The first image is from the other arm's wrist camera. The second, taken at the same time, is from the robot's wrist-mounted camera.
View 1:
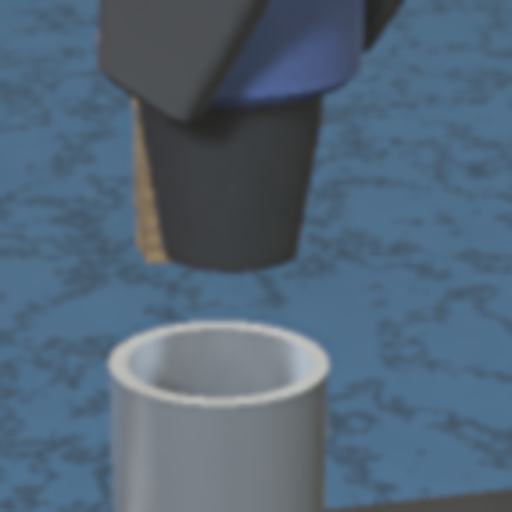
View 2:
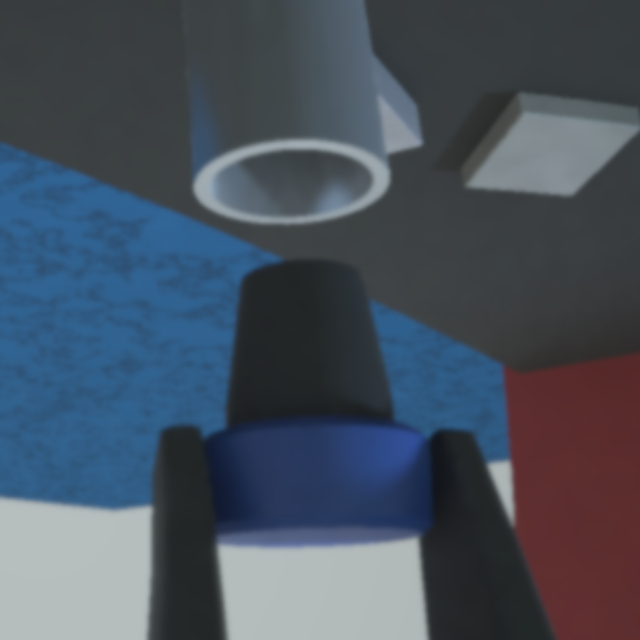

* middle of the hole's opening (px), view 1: [219, 361]
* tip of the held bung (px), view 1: [230, 250]
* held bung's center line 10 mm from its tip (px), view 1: [230, 145]
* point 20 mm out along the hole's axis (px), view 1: [219, 158]
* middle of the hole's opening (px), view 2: [292, 185]
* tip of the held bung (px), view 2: [301, 281]
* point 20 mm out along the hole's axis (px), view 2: [305, 364]
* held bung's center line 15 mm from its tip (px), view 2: [310, 424]
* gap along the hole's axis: 11.4 mm
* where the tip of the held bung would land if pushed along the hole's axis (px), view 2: [293, 180]
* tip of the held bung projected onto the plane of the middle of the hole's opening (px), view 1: [229, 364]

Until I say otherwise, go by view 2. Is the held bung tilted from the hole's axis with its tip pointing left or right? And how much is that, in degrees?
0 degrees

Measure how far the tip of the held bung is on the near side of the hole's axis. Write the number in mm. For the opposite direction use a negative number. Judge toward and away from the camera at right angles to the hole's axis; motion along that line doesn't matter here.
1.2

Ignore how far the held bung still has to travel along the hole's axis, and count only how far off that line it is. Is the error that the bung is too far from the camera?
No
